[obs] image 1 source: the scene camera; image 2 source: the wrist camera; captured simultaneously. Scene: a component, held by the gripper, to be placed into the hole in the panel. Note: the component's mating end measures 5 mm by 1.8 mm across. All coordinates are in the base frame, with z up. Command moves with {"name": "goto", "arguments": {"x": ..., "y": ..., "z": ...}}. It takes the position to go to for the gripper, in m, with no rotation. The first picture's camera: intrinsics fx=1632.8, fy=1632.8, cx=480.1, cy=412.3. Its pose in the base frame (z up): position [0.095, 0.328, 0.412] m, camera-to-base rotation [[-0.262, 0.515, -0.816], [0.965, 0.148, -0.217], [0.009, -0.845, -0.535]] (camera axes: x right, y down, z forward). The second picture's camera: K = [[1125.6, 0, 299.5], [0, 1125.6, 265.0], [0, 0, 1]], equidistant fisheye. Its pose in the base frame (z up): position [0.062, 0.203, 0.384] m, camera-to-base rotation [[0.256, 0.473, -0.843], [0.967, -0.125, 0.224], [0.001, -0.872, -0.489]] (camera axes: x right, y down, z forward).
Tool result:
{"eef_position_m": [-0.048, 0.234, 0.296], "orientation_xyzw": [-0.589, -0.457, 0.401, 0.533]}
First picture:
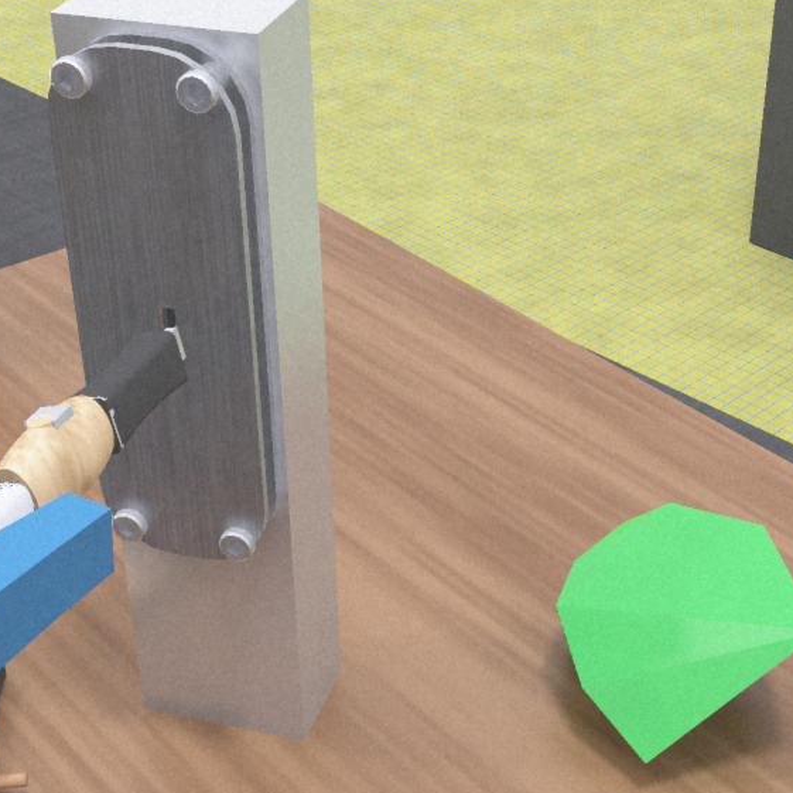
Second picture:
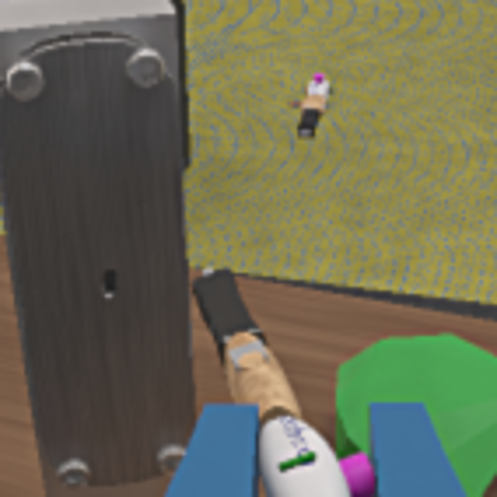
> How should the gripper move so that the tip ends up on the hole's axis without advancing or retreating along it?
{"name": "goto", "arguments": {"x": -0.048, "y": 0.219, "z": 0.282}}
